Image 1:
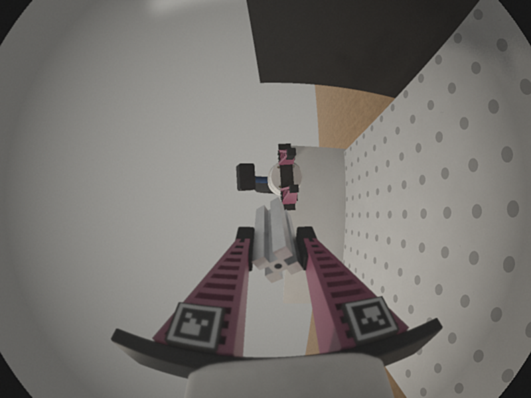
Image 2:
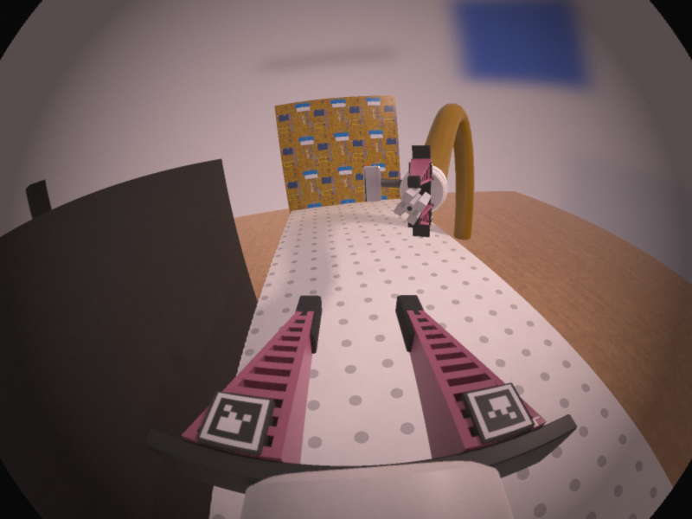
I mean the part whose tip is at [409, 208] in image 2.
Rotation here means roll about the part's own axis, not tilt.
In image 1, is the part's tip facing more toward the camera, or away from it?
Away
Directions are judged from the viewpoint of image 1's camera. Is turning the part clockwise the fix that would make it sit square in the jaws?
Yes
